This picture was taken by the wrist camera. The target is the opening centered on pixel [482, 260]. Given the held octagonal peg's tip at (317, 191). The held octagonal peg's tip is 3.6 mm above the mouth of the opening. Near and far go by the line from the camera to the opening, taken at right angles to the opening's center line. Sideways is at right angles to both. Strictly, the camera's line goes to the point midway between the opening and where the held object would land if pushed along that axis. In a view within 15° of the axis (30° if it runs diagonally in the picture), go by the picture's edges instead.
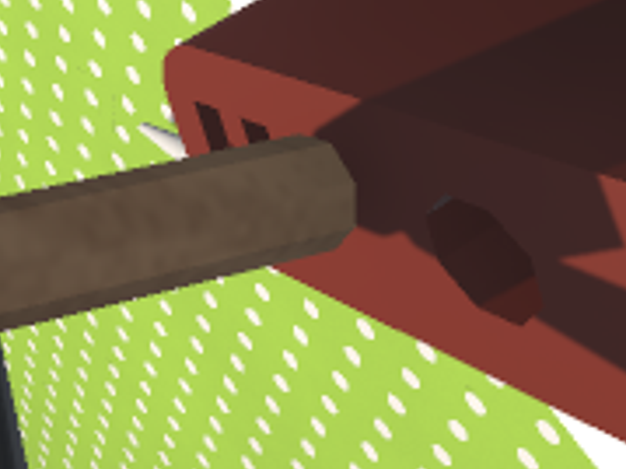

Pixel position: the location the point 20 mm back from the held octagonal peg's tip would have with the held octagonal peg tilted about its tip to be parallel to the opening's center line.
(180, 277)
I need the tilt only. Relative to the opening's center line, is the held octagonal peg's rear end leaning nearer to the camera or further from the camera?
Nearer
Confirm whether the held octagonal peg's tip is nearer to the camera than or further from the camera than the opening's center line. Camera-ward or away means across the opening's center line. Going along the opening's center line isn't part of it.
Further
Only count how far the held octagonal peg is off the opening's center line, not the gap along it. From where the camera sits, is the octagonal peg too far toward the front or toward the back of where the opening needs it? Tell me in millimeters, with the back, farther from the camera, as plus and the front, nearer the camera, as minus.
+13 mm
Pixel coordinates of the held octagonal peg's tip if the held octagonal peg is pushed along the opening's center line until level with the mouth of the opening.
(341, 176)
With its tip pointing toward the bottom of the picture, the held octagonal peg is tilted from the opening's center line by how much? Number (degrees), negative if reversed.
15
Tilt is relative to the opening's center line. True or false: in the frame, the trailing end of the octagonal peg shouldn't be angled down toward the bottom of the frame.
False
